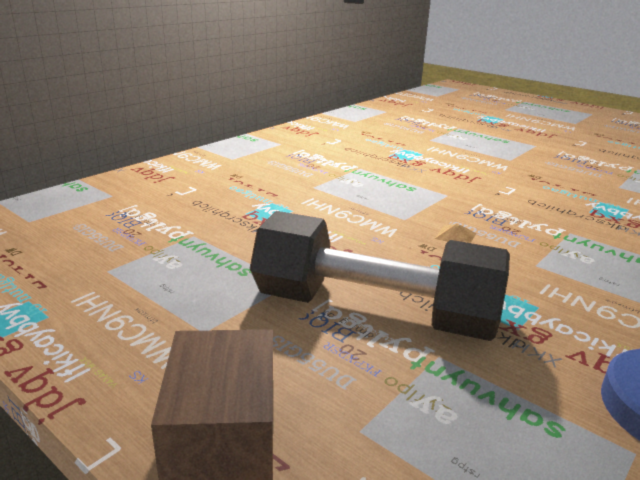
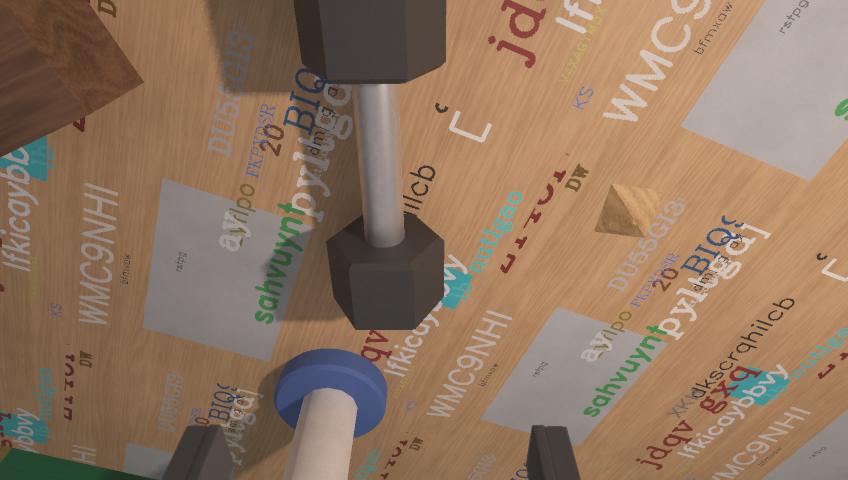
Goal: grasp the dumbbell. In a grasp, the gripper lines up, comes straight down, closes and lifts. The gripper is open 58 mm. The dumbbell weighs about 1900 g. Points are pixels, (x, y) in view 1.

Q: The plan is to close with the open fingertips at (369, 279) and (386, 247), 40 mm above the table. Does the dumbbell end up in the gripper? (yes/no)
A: no
